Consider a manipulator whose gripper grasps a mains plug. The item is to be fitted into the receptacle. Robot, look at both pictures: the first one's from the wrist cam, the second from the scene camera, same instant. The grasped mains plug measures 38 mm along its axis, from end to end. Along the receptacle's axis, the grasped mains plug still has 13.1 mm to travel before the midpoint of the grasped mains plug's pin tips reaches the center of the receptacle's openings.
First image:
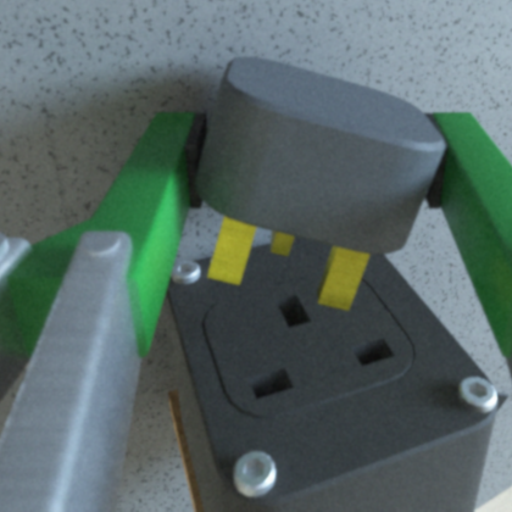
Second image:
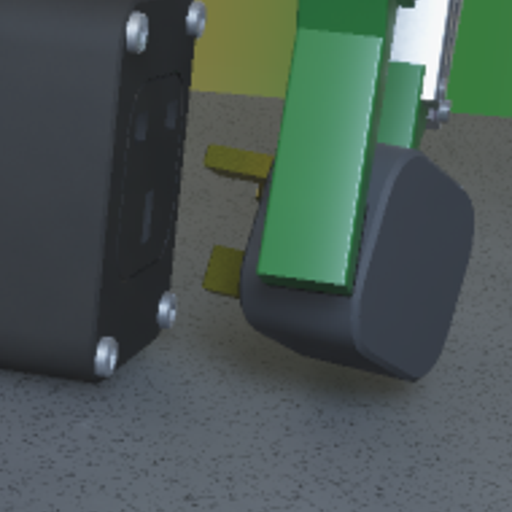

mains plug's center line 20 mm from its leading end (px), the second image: (323, 249)
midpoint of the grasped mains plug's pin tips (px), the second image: (222, 228)
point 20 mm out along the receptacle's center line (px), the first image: (306, 257)
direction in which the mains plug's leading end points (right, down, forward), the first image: [-0.28, 0.90, 0.33]
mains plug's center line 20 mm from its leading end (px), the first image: (305, 180)
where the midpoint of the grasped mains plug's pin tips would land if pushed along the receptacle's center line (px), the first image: (279, 311)
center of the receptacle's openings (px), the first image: (305, 333)
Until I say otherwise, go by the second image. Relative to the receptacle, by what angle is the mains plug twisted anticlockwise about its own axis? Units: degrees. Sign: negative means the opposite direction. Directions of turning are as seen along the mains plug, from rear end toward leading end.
-21
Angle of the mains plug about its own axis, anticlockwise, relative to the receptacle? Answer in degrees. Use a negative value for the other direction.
-21
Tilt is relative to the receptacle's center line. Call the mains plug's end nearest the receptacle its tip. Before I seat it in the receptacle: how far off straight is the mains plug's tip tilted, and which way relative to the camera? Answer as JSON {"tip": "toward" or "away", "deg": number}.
{"tip": "away", "deg": 17}
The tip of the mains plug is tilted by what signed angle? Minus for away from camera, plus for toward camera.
-17°
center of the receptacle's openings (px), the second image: (151, 174)
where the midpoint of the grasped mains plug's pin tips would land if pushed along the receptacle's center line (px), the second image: (151, 218)
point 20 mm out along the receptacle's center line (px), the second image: (262, 189)
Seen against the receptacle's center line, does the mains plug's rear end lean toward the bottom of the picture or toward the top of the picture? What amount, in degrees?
4° down
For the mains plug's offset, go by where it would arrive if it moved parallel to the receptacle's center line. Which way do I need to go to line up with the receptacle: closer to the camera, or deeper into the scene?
Closer to the camera.
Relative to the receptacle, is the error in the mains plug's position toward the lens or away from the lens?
Away from the lens
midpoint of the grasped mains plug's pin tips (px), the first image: (278, 264)
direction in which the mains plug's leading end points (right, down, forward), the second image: [-0.85, -0.19, 0.49]
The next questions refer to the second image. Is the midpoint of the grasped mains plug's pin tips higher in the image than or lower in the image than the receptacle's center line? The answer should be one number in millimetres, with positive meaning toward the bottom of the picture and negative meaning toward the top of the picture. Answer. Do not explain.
8
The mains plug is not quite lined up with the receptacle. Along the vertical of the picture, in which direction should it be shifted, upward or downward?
Upward
